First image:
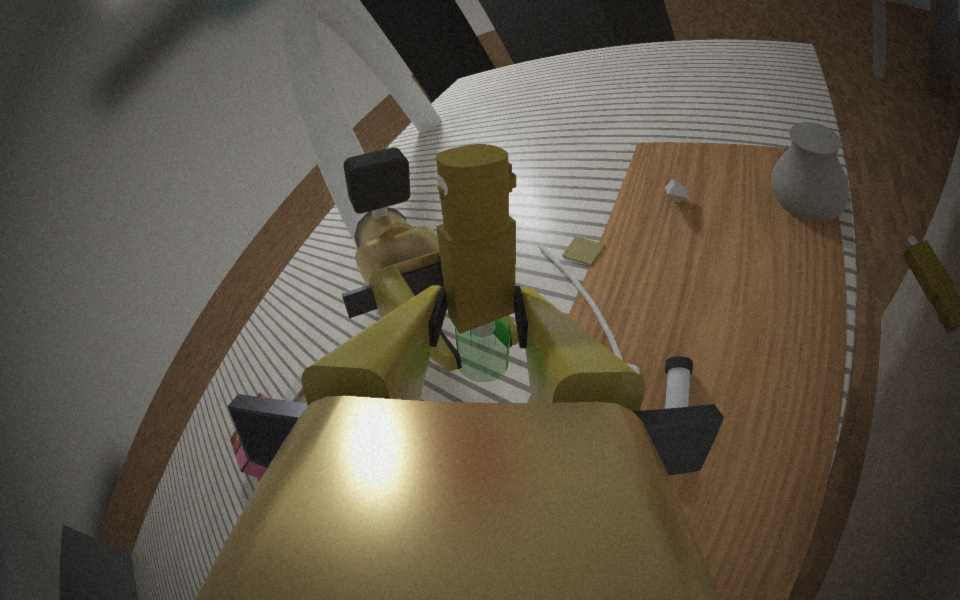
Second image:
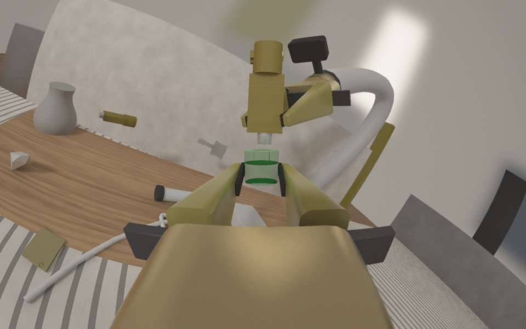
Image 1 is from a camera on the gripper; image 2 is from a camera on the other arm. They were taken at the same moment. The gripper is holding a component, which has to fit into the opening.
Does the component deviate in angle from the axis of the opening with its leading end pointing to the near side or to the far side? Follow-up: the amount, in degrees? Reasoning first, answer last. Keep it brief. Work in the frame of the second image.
If it were straight, the component would be seen about 87° from end-on
It's seen about 86° from end-on
Its back end leans 87 - 86 = 1° to the near side, so its leading end points to the far side
Answer: Far side, 1°
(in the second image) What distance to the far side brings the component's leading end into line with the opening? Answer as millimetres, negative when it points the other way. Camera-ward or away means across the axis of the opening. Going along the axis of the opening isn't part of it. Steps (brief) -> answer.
The second image: leading end at [264, 143], opening at [261, 150]
The first image: leading end at [482, 328], opening at [482, 328]
Let g be the gap along the axis, d the offset away from the second image's camera, and s the offset to the right in the second image
s ≈ 2.0 mm
In the second image it looks 4.6 mm out along the axis: 1.0 g + 0.09 d = 4.6
In the first image it looks 0.1 mm out along the axis: 0.71 g - 0.62 d - 0.34 s = 0.1
Solving: g = 4.3 mm, d = 3.6 mm
Answer: -3.6
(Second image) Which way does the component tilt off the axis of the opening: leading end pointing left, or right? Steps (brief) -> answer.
Leading end at [264, 143]
50 mm back along its center line: [267, 79]
If it were straight, that would be at [264, 79]
The difference has a component of 2.3 px right
At about 1.31 px/mm, that's 2.3 / 1.31 = 1.8 mm
Its back end leans asin(1.8 / 50) = 2° that way, so its leading end points left
Answer: Left
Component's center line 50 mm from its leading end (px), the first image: [476, 230]
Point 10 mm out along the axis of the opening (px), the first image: [482, 312]
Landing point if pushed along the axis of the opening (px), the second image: [264, 149]
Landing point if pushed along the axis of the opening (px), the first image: [482, 335]
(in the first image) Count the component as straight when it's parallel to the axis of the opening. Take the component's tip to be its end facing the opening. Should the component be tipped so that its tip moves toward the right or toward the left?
Its tip should move toward the left.
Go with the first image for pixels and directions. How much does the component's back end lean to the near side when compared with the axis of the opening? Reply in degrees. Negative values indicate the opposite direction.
1
